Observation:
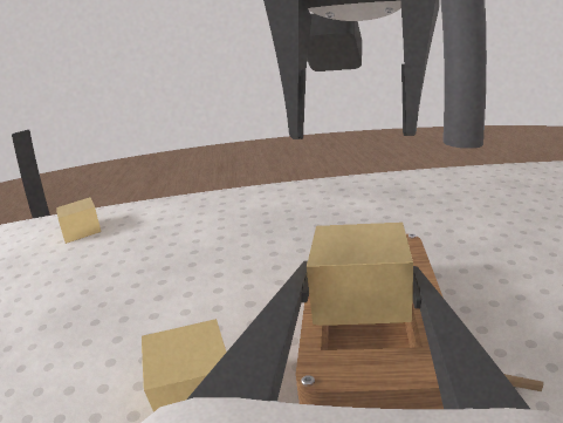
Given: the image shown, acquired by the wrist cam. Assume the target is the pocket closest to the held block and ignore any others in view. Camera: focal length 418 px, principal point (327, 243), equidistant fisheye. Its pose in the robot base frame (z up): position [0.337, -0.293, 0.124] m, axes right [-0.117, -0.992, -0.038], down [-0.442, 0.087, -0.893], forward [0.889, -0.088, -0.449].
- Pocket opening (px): (369, 318)
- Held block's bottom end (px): (362, 298)
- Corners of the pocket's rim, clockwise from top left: (327, 295), (405, 293), (417, 344), (325, 347)
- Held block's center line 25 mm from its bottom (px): (359, 247)
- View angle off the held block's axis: 58 deg
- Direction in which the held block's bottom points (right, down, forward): [0.08, 0.91, 0.41]
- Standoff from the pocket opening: 17 mm
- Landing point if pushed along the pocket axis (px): (361, 327)
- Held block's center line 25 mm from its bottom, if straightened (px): (362, 248)
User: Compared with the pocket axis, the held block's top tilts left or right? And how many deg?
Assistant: Left, 2 deg
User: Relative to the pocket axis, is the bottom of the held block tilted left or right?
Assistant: Right
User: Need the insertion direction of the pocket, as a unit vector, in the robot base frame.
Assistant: [0.00, 0.00, -1.00]
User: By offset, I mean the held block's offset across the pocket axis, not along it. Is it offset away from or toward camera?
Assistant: Toward
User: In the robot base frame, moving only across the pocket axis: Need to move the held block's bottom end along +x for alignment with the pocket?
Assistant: Yes
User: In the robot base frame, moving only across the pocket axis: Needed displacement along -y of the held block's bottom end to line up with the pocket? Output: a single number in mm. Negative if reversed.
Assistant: 5
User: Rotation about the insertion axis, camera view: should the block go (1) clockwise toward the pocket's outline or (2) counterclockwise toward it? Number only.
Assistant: 2
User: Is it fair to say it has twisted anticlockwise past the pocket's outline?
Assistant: No
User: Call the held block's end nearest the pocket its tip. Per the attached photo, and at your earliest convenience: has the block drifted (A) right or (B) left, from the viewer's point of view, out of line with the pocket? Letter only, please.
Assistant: B
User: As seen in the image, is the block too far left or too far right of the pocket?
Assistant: Too far left
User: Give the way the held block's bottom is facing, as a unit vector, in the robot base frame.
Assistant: [-0.04, -0.03, -1.00]
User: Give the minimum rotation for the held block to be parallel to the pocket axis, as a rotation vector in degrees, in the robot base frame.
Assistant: [2, -2, 0]
